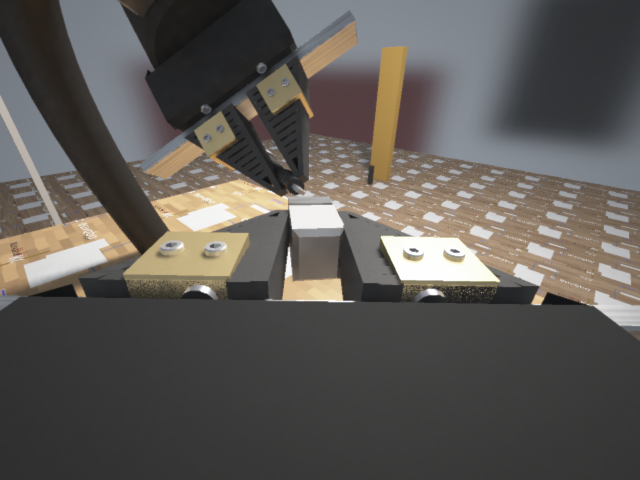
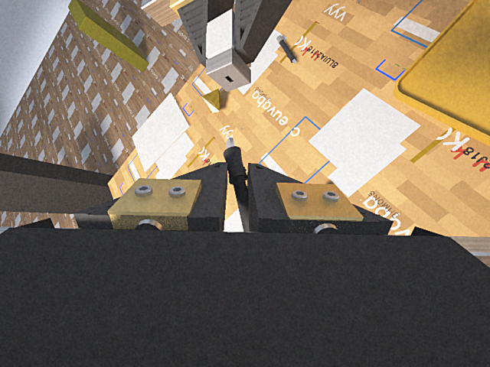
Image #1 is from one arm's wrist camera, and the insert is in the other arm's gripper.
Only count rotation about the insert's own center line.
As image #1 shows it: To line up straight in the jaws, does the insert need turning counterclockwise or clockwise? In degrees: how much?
22° clockwise
